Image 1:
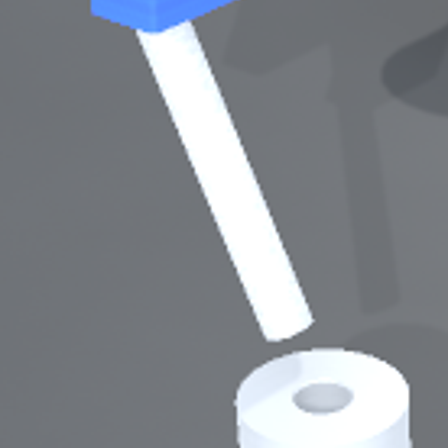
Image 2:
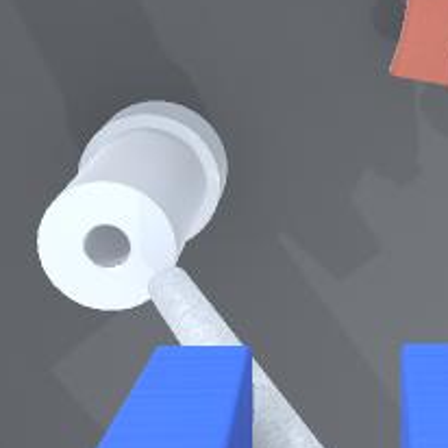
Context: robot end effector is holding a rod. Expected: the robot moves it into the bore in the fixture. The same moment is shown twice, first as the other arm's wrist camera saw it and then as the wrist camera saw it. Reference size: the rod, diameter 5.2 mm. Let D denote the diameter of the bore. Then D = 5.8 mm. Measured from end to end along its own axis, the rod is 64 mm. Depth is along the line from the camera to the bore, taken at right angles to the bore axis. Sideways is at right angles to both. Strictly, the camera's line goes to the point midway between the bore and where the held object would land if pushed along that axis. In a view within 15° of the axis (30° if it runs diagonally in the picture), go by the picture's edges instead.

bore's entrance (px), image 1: [322, 396]
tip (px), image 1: [289, 329]
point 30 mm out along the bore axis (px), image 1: [308, 128]
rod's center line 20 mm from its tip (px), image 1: [215, 150]
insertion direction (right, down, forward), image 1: [-0.01, 0.82, 0.58]
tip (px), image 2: [168, 286]
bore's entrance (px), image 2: [106, 247]
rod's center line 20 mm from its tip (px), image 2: [216, 351]
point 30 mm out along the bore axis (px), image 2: [31, 361]
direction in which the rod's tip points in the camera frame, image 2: [-0.43, -0.23, 0.87]
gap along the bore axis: 2.8 mm
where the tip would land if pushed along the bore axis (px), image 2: [173, 277]
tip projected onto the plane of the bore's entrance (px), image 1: [290, 351]
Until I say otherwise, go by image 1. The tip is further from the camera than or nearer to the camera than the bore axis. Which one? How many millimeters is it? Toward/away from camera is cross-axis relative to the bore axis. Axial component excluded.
8.6 mm further
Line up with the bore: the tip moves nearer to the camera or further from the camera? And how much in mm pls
8.6 mm nearer
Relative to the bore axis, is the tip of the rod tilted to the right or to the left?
right
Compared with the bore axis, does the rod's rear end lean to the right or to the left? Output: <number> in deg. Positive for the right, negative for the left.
-18.3
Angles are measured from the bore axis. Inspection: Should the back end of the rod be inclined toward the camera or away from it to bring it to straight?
The back end should be inclined 17.1° toward the camera.
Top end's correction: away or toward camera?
toward
